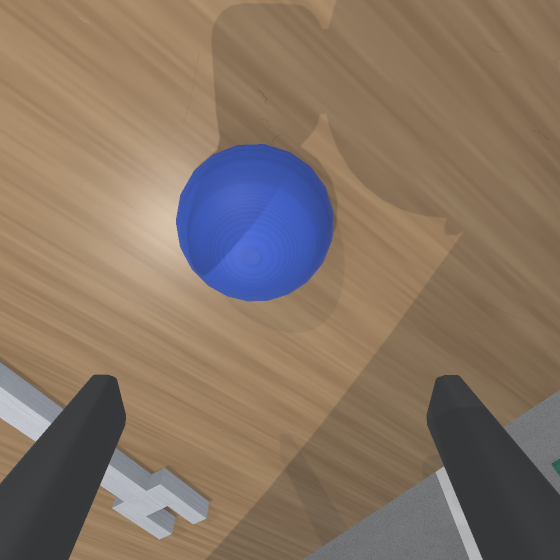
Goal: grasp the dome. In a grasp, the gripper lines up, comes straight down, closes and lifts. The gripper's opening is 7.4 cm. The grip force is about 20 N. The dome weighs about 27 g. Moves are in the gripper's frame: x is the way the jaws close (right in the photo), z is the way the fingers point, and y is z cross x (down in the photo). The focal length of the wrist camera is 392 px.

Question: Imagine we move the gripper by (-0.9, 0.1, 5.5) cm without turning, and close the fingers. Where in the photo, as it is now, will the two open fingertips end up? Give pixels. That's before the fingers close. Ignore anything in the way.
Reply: (151, 287) and (355, 287)

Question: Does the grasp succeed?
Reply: No.

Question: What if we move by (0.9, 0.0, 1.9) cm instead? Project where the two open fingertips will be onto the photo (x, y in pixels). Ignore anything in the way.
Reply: (177, 347) and (439, 348)

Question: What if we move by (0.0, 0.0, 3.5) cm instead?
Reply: (160, 315) and (392, 316)
